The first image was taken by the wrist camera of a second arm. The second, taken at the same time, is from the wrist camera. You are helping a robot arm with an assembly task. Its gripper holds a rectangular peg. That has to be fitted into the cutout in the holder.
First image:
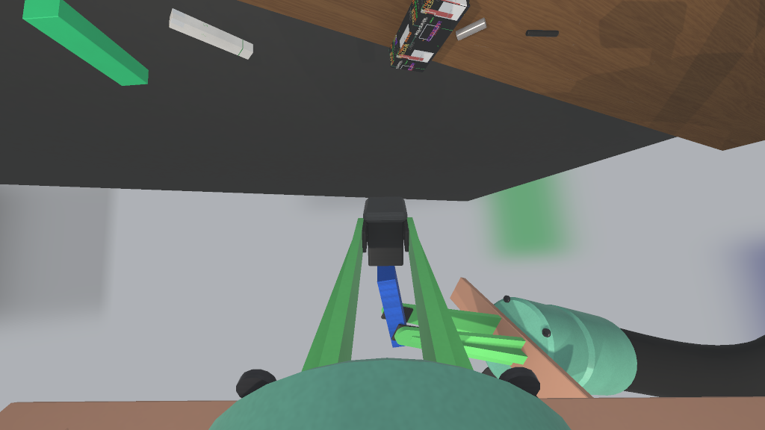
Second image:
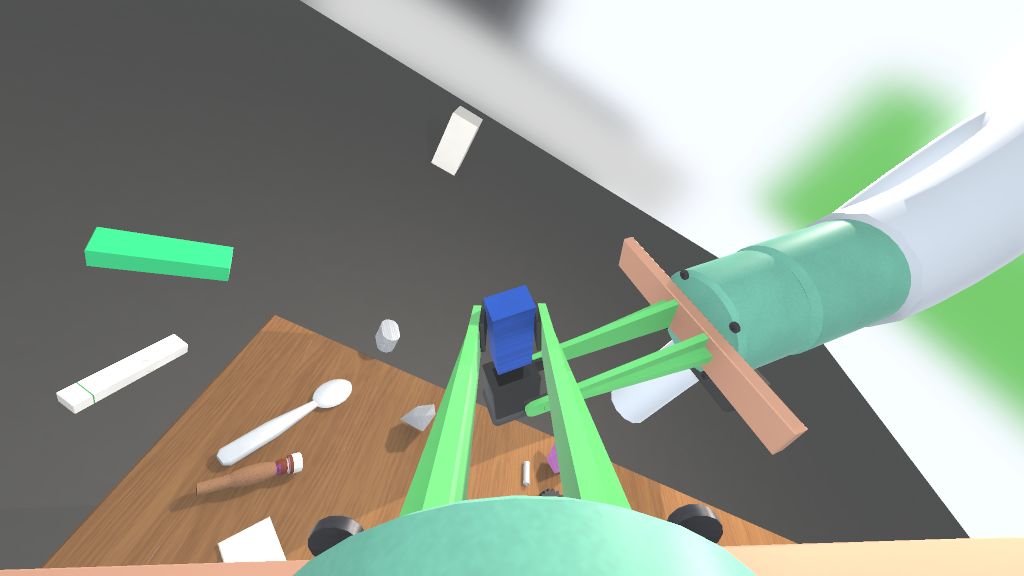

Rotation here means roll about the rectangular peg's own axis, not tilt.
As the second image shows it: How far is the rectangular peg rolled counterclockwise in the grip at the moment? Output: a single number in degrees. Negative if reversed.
19
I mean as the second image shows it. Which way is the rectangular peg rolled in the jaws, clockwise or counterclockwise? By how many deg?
Counterclockwise, 19 deg
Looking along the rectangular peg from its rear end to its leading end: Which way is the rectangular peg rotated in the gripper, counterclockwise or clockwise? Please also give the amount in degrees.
Counterclockwise, 19 deg
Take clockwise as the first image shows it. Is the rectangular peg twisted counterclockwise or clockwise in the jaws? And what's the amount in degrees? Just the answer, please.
Clockwise, 19 deg
